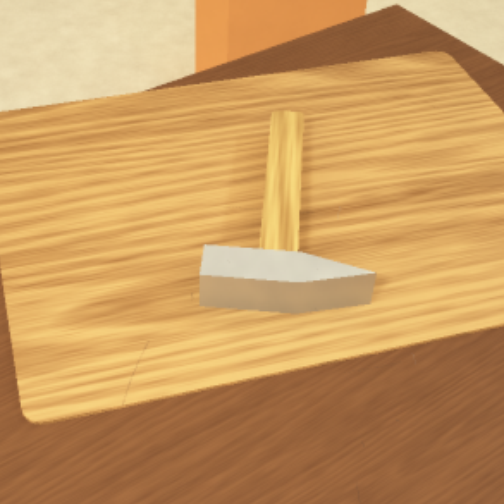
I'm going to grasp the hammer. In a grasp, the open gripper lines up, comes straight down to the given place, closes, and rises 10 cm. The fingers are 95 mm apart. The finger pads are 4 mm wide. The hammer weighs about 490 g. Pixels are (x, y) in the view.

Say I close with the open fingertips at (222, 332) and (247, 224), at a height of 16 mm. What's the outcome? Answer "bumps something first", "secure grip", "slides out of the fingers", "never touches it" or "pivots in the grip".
secure grip
